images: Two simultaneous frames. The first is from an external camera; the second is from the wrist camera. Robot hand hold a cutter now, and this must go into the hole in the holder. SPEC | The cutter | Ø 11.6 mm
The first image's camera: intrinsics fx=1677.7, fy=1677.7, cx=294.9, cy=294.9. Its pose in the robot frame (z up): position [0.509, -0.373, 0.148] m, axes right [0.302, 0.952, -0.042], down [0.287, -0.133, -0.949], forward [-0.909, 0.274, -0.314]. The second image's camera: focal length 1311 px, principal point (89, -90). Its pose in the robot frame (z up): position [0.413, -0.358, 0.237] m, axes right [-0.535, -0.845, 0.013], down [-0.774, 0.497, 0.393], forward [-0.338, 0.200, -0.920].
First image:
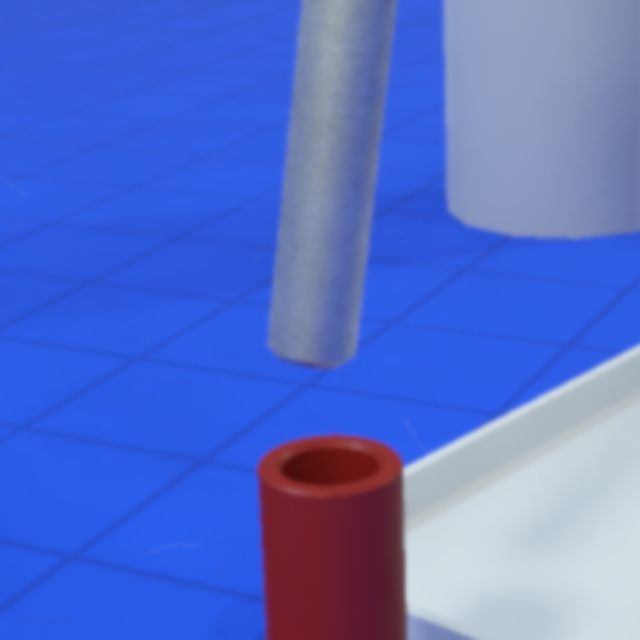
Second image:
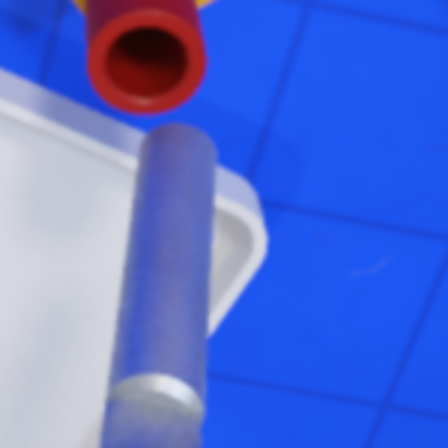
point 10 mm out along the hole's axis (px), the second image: (150, 98)
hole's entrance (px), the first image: (330, 462)
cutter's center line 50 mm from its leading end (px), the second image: (153, 415)
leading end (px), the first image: (310, 356)
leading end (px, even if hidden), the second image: (178, 150)
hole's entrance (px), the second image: (146, 65)

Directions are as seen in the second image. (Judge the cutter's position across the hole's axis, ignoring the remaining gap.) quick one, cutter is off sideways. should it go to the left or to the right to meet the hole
to the left

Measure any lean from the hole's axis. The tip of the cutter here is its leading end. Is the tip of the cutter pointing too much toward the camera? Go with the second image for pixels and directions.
Yes
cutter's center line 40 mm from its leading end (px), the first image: (343, 52)
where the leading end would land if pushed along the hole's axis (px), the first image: (313, 435)
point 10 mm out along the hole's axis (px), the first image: (327, 389)

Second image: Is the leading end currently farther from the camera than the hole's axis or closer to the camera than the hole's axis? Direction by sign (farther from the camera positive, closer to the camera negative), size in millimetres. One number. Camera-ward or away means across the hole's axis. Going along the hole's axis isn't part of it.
8.6
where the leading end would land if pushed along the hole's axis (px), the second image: (172, 110)
